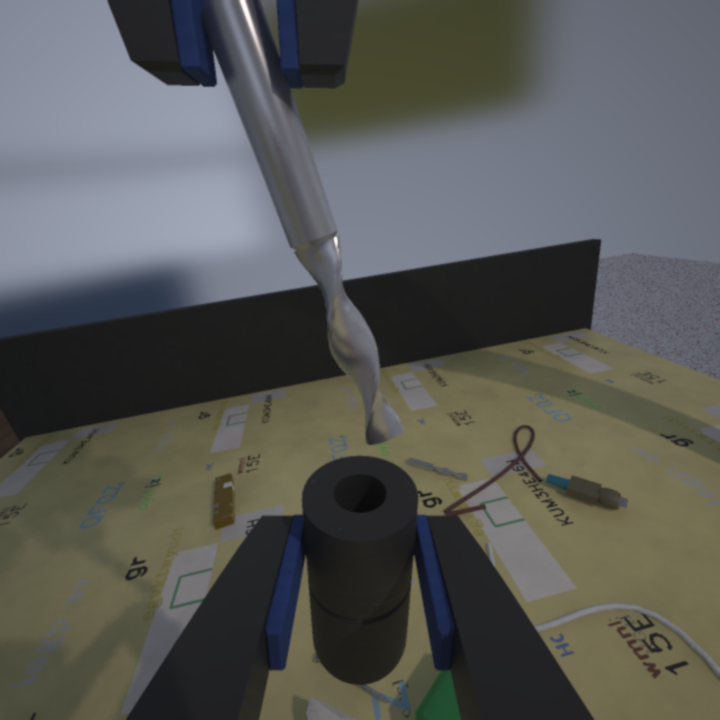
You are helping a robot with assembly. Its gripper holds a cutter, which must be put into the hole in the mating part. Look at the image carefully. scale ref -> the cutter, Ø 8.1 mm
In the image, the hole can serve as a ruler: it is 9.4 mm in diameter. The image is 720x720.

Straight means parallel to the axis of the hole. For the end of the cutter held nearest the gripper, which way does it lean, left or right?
left
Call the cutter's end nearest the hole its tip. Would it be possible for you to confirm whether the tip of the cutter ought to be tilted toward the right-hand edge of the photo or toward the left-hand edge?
It ought to be tilted toward the left-hand edge.
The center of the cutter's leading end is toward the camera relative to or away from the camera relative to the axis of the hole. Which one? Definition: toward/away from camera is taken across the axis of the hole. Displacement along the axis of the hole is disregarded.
away
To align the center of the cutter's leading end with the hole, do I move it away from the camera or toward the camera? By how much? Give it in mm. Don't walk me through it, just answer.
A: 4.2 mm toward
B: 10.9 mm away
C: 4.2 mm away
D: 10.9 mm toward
D
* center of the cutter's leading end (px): (385, 436)
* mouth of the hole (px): (360, 492)
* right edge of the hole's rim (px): (386, 493)
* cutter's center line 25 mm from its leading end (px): (343, 321)
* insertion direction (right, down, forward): [0.00, 0.92, 0.40]
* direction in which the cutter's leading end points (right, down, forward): [0.31, 0.88, 0.36]
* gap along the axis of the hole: 4.5 mm
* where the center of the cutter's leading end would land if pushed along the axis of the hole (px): (384, 454)
